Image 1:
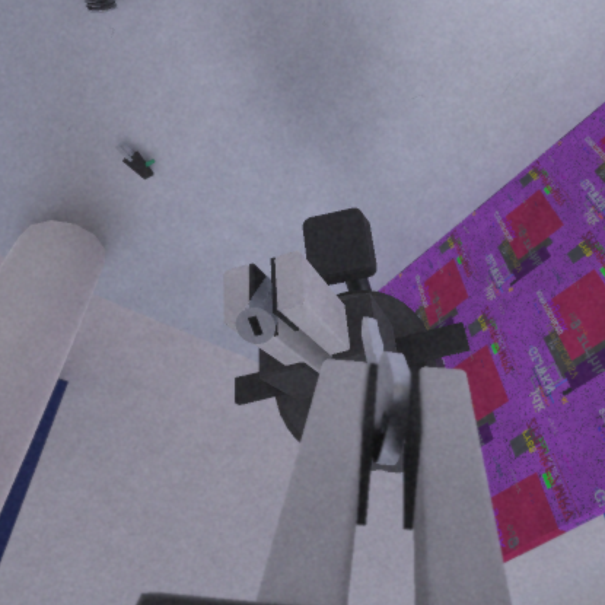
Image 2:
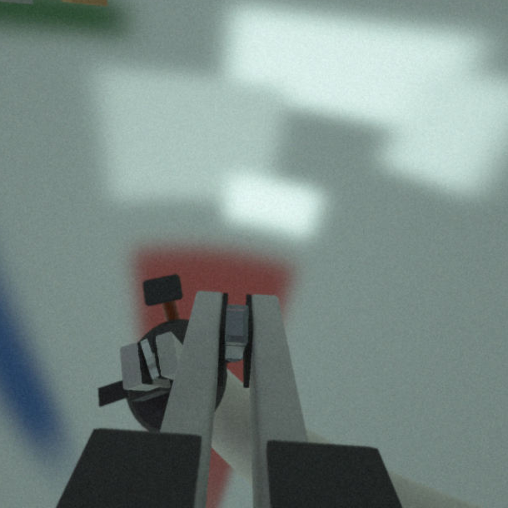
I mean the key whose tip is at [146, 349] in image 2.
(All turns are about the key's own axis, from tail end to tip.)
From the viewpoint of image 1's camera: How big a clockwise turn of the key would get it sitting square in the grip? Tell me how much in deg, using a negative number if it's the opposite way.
-9.2
